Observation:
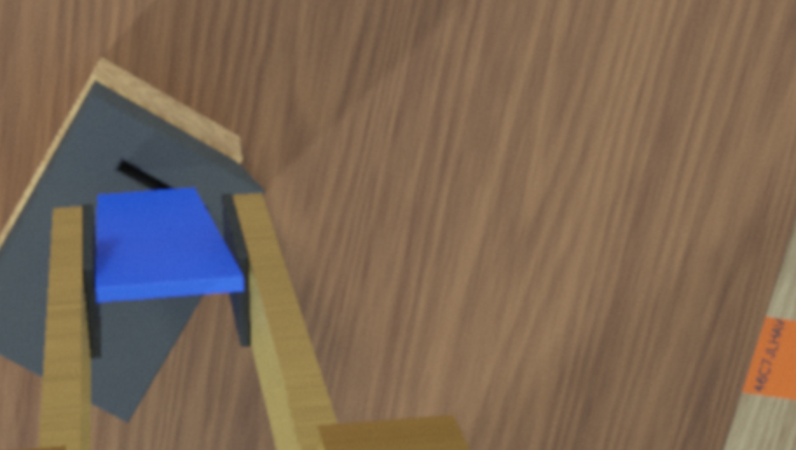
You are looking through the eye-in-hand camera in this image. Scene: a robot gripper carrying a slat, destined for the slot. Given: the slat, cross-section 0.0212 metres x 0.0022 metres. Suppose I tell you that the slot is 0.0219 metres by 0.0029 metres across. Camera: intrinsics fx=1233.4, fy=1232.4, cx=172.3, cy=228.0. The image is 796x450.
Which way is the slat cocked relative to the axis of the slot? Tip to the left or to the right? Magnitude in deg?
0 deg
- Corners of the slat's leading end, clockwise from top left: [97, 194], [194, 187], [194, 197], [98, 204]
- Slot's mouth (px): [162, 188]
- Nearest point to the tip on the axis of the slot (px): [163, 191]
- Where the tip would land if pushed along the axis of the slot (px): [145, 194]
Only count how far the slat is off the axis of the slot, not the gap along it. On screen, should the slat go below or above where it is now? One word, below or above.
above
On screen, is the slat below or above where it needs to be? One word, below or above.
below
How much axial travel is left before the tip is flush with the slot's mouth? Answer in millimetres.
Hard to tell when looking along the axis: about 0 to 18 mm. A look from the side would settle it.
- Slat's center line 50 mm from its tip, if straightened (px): [156, 235]
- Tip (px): [146, 196]
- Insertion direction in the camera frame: [-0.06, -0.17, 0.98]
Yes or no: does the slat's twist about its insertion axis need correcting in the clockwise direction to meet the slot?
Yes
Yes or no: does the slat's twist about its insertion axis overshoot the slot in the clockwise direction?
No
